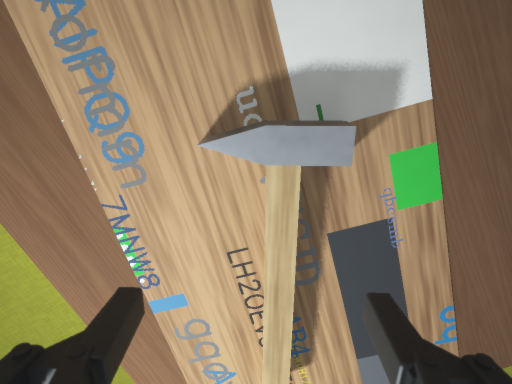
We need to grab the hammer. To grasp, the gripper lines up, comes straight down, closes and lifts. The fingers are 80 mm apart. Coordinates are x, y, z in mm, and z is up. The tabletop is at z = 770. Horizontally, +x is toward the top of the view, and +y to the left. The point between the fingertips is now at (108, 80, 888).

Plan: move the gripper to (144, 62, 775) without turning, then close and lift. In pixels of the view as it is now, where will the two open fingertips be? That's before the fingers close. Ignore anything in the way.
(222, 142) and (345, 145)

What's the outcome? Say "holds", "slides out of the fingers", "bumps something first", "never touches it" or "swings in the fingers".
bumps something first

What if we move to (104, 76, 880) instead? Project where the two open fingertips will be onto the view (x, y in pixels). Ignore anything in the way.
(163, 295) and (367, 299)

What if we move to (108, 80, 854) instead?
(168, 252) and (341, 256)

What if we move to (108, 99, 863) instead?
(118, 263) and (302, 267)
